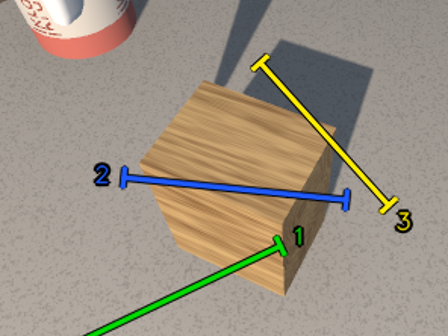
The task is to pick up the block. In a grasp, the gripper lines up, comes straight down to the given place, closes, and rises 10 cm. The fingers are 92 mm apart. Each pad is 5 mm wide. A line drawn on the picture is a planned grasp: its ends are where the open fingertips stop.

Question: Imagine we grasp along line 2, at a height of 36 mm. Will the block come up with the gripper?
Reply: Yes.
